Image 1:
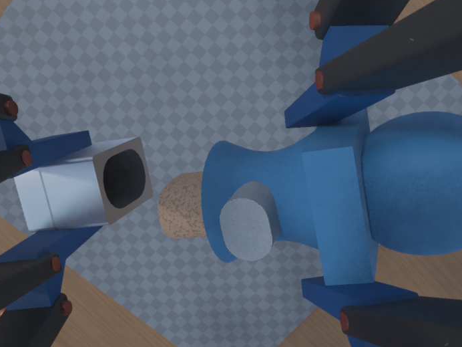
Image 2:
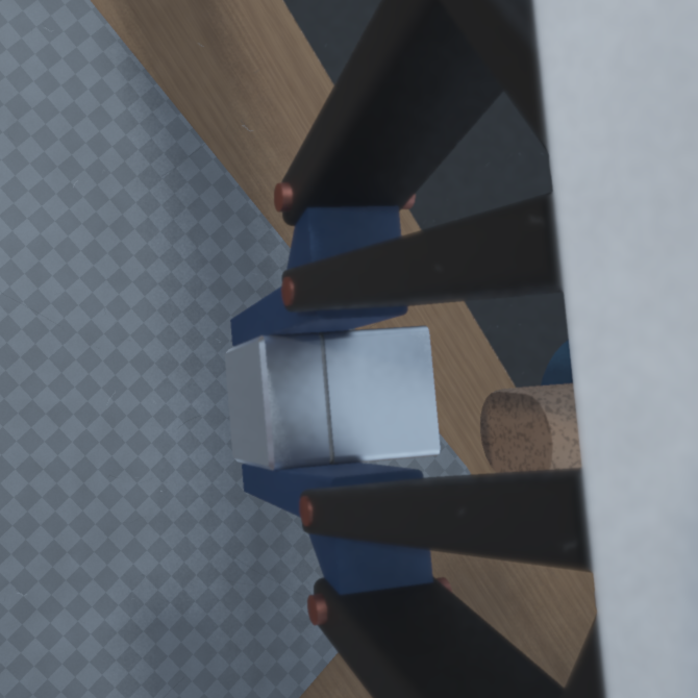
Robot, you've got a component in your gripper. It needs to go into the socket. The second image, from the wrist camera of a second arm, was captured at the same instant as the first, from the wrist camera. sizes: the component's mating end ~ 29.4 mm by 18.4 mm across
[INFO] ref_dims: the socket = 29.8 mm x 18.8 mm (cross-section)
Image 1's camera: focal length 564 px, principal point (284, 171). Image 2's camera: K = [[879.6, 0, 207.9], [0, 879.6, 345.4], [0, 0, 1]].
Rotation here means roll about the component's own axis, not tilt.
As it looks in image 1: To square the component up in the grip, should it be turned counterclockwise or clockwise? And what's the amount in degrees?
20.4 deg clockwise
